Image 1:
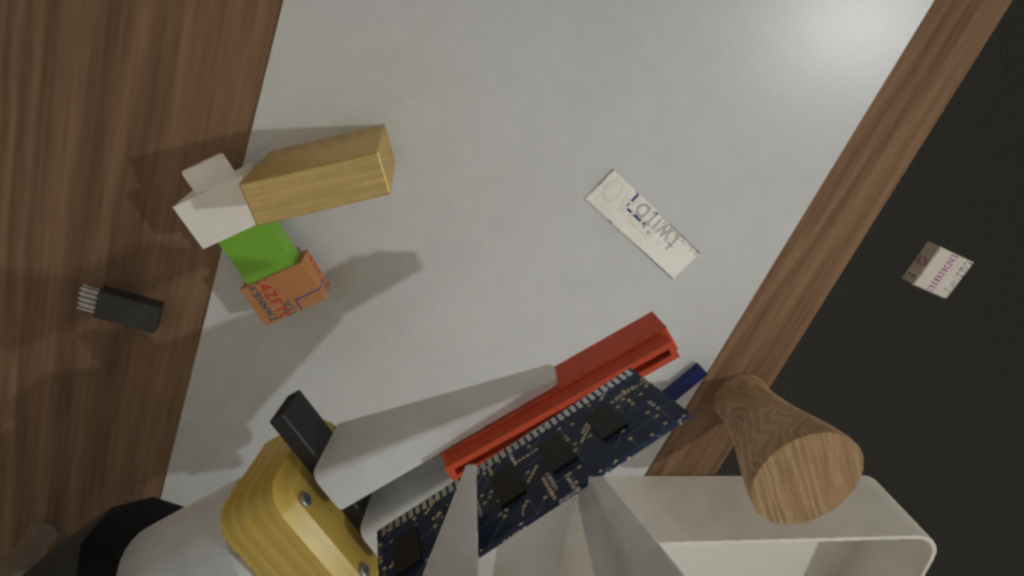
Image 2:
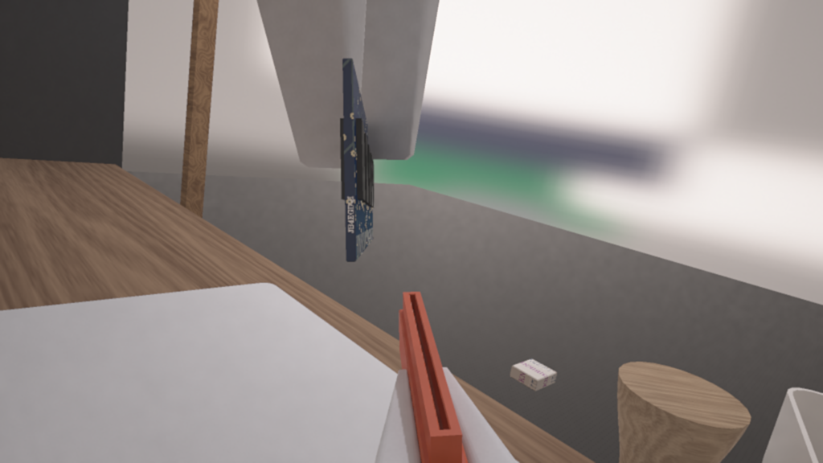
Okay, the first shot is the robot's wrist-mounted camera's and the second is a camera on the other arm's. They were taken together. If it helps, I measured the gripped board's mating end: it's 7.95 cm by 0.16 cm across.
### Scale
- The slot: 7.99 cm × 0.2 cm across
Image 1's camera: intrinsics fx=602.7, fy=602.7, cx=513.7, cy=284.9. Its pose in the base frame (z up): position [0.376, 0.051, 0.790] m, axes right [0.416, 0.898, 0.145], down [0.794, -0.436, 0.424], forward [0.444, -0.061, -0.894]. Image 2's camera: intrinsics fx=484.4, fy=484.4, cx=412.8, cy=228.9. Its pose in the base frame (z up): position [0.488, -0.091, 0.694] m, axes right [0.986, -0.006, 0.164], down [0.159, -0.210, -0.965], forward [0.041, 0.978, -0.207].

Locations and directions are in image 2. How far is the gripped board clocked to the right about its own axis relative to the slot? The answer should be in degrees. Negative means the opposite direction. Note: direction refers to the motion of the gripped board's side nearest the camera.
-2

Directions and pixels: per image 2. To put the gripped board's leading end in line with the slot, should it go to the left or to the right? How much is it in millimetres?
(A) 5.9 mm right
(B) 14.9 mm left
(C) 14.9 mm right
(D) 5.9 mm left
C

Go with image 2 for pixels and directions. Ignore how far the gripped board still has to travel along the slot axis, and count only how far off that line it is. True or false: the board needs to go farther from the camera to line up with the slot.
True

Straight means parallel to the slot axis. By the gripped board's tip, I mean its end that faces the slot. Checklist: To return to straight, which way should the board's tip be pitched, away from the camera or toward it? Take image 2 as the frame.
The tip should be pitched 11° away from the camera.

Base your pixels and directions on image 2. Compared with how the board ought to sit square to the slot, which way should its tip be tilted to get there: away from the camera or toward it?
Away from the camera

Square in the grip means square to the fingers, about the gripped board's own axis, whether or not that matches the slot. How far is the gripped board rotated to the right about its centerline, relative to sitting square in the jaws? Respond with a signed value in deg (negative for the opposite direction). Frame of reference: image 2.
30

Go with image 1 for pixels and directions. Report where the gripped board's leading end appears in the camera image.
[508, 448]

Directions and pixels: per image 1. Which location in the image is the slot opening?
[560, 413]

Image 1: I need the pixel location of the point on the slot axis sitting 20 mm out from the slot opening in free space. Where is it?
[570, 446]

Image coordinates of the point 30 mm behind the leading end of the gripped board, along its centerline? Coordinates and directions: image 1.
[539, 509]

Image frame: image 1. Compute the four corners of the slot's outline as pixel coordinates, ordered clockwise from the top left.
[456, 468], [664, 352], [667, 357], [460, 472]

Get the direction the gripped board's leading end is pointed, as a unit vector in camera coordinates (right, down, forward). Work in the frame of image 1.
[-0.24, -0.19, 0.95]

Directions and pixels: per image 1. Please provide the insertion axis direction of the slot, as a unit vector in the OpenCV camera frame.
[-0.07, -0.28, 0.96]

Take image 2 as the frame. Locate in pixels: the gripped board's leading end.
[364, 247]

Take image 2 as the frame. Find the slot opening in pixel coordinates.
[423, 342]

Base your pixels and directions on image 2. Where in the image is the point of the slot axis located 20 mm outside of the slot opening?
[423, 273]

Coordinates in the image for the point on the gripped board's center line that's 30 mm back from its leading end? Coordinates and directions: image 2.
[362, 120]

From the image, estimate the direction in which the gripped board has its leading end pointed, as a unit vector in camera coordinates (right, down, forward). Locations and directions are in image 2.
[0.01, 1.00, 0.02]

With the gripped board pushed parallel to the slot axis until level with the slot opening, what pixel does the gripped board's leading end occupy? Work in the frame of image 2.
[367, 366]

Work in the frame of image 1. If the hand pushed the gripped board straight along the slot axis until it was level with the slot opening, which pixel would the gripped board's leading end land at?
[502, 396]

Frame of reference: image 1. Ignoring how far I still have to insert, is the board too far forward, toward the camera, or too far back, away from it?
It's too far forward.

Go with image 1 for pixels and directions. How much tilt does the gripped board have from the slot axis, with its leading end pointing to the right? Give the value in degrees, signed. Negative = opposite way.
-10

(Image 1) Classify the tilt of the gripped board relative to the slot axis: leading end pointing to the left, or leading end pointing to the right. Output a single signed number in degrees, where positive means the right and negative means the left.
-10
